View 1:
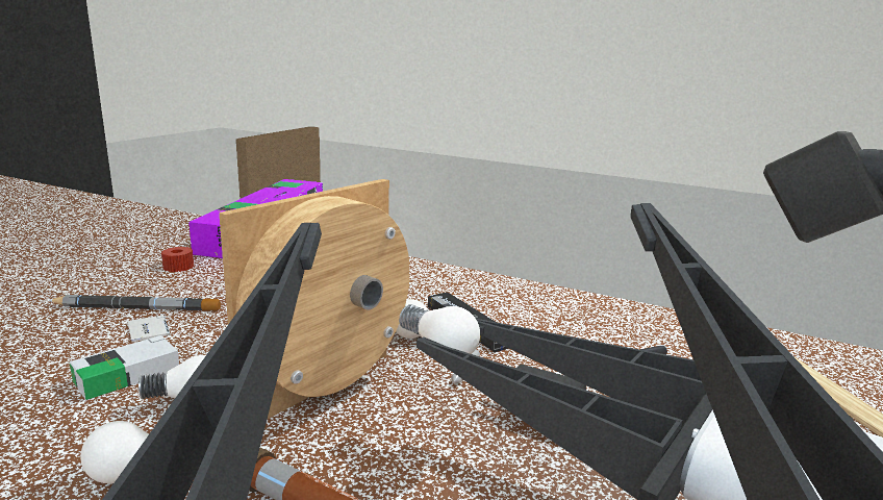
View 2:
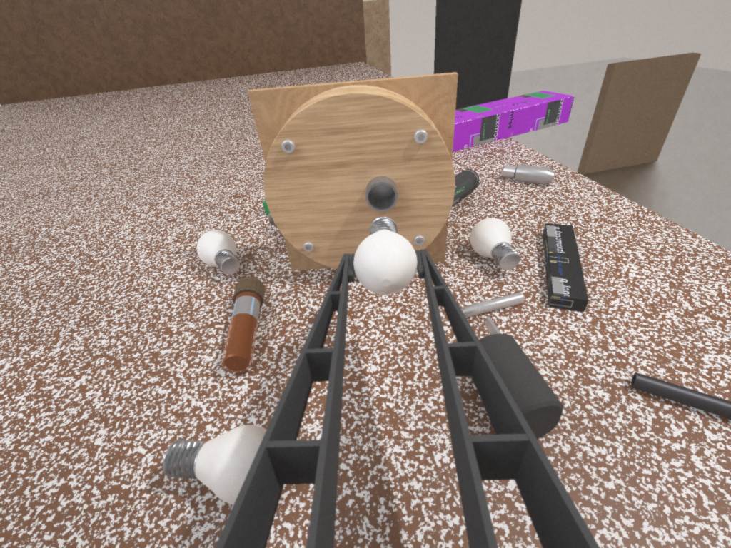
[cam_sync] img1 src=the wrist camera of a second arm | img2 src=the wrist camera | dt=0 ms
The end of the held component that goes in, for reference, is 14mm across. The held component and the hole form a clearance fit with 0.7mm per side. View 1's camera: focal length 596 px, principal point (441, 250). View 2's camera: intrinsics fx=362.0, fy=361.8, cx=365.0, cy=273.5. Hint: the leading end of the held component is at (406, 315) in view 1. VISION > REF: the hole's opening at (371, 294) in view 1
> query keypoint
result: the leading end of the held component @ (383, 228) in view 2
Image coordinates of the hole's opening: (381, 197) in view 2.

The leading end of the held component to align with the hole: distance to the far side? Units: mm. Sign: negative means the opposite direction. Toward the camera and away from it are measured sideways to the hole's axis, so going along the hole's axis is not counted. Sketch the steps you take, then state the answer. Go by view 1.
View 1: leading end at (406, 315), hole at (371, 294)
View 2: leading end at (383, 228), hole at (381, 197)
Let g be the gap along the axis, d the offset away from view 1's camera, and s the offset downward in view 1
s ≈ 4.0 mm
In view 1 it looks 21.5 mm out along the axis: 0.77 g + 0.64 d = 21.5
In view 2 it looks 0.0 mm across the axis (right is positive): 0.85 d - 0.52 s = 0.0
Solving: g = 25.9 mm, d = 2.4 mm
So: -2.4

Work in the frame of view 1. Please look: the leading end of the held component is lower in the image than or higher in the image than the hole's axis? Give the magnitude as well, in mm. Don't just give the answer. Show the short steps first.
Leading end at (406, 315), hole at (371, 294)
Gap along the axis ≈ 26.1 mm
Pushed straight in, it lands at (371, 302)
Its miss has a component of 7.2 px toward the bottom of the picture
Scale that way ≈ 1.8 px/mm
Offset = 7.2 / 1.8 = 4.0 mm
So: lower, 4.0 mm

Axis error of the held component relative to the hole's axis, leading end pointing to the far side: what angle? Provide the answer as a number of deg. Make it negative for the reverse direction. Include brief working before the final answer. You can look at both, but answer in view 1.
Leading end at (406, 315)
30 mm back along its center line: (451, 333)
If it were straight, that would be at (451, 333)
The difference has a component of 0.0 px to the far side
At about 1.03 px/mm, that's 0.0 / 1.03 = 0.0 mm
Its rear end leans asin(0.0 / 30) = 0° that way
So: 0
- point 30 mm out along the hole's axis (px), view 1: (412, 309)
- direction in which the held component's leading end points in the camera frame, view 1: [-0.79, -0.23, 0.57]
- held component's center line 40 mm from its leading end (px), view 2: (386, 276)
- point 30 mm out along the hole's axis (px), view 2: (383, 223)
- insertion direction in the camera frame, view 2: [0.01, -0.60, 0.80]
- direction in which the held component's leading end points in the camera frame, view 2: [0.01, -0.60, 0.80]
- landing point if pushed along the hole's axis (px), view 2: (382, 204)

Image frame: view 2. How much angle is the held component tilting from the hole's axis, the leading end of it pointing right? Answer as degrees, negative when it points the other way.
0
